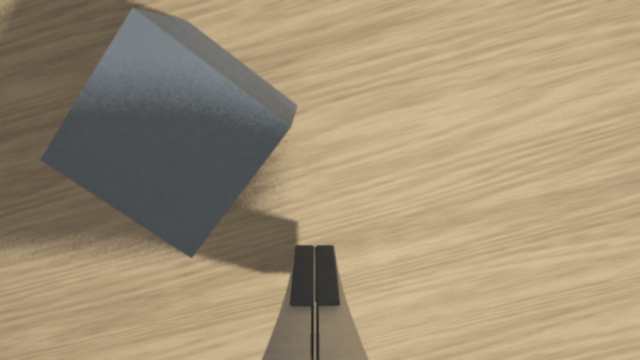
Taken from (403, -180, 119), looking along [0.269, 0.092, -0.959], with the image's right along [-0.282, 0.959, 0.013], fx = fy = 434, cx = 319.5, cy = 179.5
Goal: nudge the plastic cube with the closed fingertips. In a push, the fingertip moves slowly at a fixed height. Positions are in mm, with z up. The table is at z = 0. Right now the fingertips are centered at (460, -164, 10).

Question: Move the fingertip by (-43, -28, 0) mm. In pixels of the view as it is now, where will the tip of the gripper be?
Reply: (253, 93)

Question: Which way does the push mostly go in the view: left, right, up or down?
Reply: up

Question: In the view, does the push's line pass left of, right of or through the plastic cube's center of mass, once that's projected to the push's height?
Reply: Right of it

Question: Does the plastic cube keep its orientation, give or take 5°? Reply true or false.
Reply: false

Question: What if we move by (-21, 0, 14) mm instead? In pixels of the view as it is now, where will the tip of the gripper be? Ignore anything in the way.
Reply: (340, 223)

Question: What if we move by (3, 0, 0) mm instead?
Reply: (312, 280)
